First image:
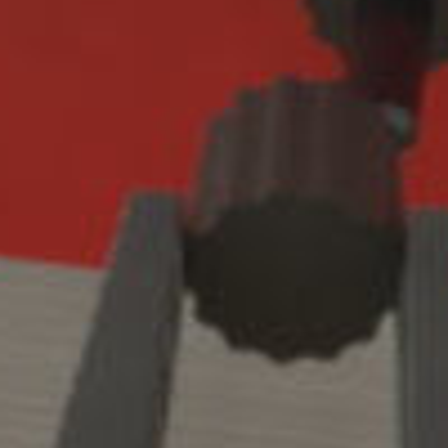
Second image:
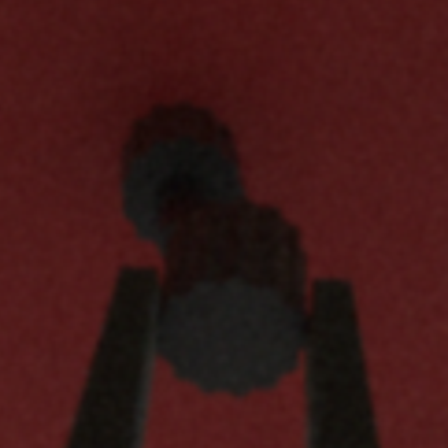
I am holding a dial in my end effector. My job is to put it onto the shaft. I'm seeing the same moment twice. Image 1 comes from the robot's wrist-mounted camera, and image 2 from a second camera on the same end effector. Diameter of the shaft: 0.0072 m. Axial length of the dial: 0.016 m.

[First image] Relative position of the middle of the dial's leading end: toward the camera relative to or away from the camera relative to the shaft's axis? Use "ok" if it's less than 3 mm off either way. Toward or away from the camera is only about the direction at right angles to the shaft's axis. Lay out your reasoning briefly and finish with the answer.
The first image: leading end at (299, 160), shaft at (374, 142)
The second image: leading end at (235, 255), shaft at (186, 247)
Let g be the gap along the axis, d the offset away from the first image's camera, and s the offset to the right in the first image
s ≈ -5.8 mm
In the first image it looks 2.4 mm out along the axis: 0.72 g + 0.69 d + 0.02 s = 2.4
In the second image it looks 1.4 mm out along the axis: 0.41 g - 0.9 d - 0.15 s = 1.4
Solving: g = 2.8 mm, d = 0.7 mm
=> ok

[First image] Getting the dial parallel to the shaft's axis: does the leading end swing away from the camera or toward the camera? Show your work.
Leading end at (299, 160)
10 mm back along its center line: (295, 234)
If it were straight, that would be at (282, 251)
The difference has a component of 16.8 px toward the camera
At about 8.14 px/mm, that's 16.8 / 8.14 = 2.1 mm
Its rear end leans asin(2.1 / 10) = 12° that way, so its leading end points away from the camera
=> toward

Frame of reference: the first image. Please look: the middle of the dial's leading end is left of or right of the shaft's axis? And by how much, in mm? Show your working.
Leading end at (299, 160), shaft at (374, 142)
Gap along the axis ≈ 2.8 mm
Pushed straight on, it lands at (304, 136)
Its miss has a component of 69.7 px left
Scale that way ≈ 11.93 px/mm
Offset = 69.7 / 11.93 = 5.8 mm
=> left, 5.8 mm

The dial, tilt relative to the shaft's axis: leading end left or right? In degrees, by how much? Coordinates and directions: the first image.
left, 5°
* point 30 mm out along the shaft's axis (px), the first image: (327, 436)
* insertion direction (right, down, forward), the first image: [0.17, -0.78, 0.61]
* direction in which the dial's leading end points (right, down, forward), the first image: [0.07, -0.65, 0.76]
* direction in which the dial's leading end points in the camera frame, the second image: [0.07, -0.65, 0.76]
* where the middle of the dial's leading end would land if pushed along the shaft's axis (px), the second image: (234, 246)
